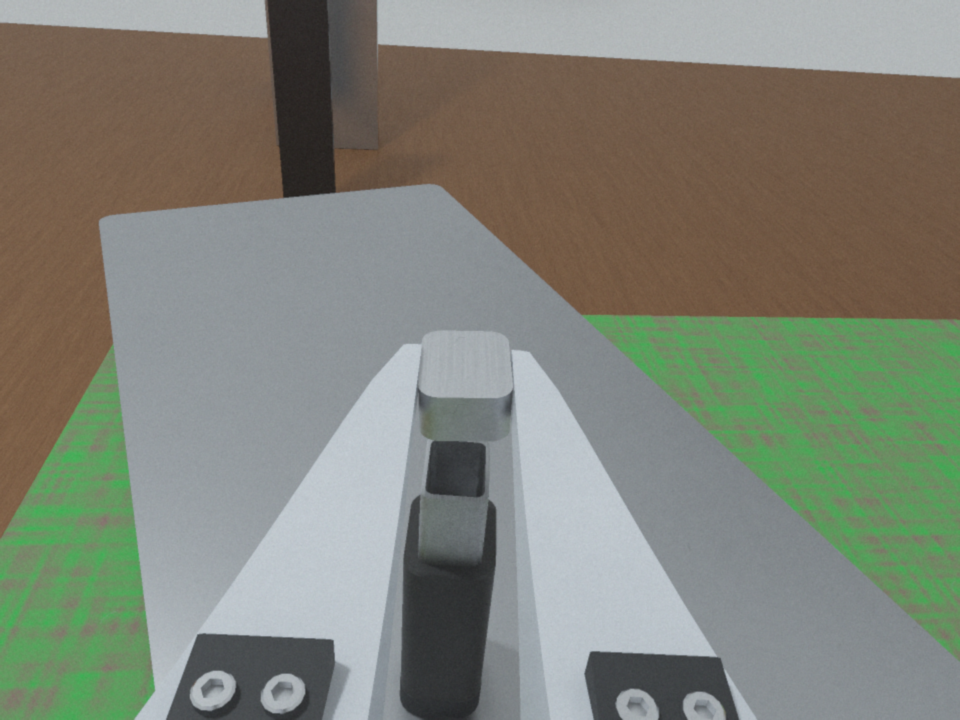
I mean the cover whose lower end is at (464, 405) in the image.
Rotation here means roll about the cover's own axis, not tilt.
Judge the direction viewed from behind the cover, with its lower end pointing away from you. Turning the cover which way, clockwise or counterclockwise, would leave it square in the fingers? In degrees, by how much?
Clockwise, 1°

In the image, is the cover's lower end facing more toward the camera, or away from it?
Away
